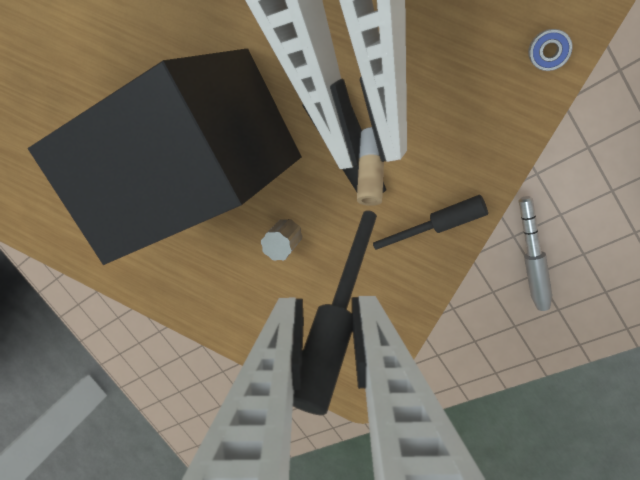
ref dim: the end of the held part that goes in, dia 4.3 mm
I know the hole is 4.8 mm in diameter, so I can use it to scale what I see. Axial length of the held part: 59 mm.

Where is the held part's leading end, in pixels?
x=369, y=214
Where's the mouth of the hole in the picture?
x=369, y=200
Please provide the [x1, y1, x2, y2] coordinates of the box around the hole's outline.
[361, 198, 377, 203]
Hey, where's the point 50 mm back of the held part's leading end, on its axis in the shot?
x=317, y=370
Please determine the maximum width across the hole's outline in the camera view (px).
16 px
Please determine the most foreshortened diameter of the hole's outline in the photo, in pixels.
6 px
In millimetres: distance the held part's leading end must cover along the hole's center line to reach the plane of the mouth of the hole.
5.8 mm
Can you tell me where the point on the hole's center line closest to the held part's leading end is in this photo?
x=368, y=218
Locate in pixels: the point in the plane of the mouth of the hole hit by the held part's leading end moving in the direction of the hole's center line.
x=370, y=197
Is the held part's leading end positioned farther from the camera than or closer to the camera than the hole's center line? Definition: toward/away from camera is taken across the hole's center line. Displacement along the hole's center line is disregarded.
Closer
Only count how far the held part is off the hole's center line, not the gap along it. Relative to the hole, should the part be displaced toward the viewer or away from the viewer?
Away from the viewer
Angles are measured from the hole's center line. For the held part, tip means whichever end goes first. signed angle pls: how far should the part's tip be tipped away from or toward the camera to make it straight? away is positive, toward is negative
-15°
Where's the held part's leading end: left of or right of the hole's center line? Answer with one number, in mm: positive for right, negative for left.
0.4
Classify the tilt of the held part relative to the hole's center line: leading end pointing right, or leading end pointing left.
Right
